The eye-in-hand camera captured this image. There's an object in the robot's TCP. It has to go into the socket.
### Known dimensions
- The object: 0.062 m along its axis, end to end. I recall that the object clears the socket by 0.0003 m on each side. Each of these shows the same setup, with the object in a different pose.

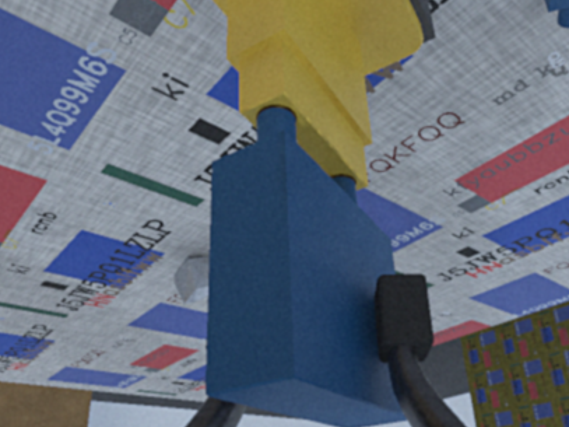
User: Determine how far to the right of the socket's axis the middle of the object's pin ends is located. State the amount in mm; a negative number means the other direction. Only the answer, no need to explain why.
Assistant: -0.1
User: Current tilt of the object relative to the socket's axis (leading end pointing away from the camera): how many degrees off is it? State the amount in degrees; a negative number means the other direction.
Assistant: 0
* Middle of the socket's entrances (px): (310, 154)
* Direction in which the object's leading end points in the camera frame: [-0.07, -0.91, 0.42]
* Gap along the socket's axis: 0.2 mm

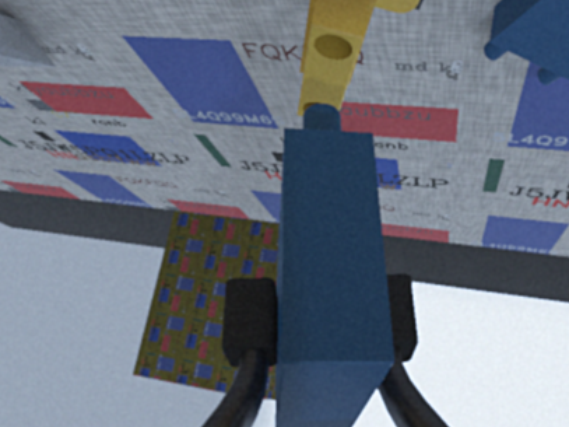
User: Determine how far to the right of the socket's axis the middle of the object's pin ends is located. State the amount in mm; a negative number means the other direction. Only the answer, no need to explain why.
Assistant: 1.7
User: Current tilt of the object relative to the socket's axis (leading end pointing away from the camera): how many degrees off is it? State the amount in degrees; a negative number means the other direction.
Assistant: 18
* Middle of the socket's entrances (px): (324, 82)
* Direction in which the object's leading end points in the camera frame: [-0.03, -0.88, 0.47]
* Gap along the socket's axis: 22.5 mm

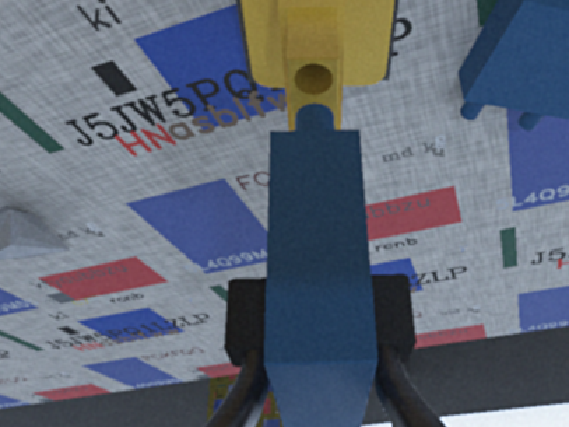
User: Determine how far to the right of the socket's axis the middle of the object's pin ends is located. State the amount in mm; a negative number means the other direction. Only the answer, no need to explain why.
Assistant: 0.0
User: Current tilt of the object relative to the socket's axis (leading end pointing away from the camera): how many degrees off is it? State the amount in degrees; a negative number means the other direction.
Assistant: 0
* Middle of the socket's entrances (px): (314, 126)
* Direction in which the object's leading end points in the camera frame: [-0.03, -0.88, 0.47]
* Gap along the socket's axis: 11.5 mm

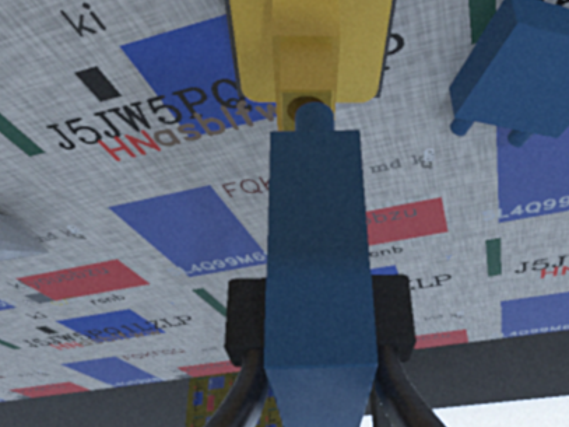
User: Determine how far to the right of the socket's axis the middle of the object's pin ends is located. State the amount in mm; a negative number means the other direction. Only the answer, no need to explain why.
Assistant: 2.3
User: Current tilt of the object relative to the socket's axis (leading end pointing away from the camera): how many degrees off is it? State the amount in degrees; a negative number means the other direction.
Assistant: 0
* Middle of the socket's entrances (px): (306, 154)
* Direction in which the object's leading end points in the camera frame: [-0.03, -0.89, 0.46]
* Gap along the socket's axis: 3.2 mm

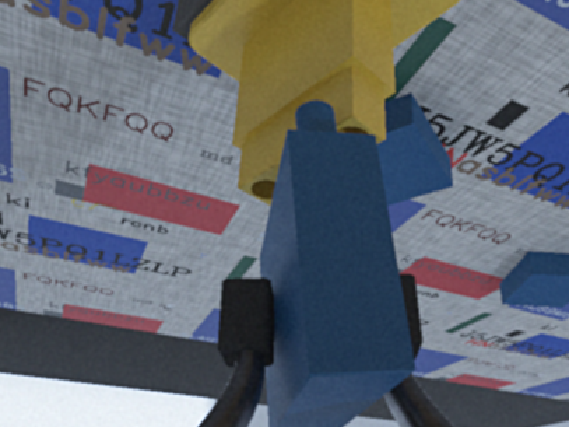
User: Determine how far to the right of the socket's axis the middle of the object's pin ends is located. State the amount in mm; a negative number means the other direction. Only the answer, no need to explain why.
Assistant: -1.0
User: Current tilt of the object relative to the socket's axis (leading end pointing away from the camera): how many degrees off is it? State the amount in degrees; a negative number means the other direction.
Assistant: -1
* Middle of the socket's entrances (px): (306, 166)
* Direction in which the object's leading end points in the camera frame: [-0.10, -0.90, 0.42]
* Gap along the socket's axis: 0.7 mm

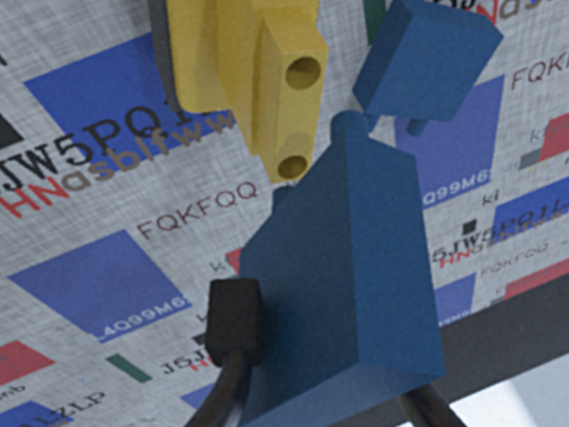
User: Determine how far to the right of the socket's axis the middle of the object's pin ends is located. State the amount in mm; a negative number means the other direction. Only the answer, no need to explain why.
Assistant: 0.1
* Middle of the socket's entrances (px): (297, 124)
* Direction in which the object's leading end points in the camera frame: [-0.03, -0.88, 0.47]
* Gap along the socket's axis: 14.2 mm

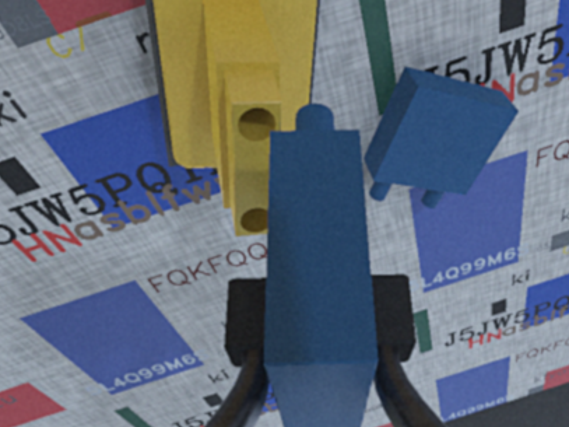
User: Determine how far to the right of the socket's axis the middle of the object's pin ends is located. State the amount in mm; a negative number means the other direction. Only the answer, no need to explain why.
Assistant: 15.6
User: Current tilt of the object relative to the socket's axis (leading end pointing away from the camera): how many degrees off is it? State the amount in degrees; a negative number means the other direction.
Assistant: -11
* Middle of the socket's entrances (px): (256, 176)
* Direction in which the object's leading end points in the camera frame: [-0.03, -0.88, 0.47]
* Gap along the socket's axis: 4.8 mm
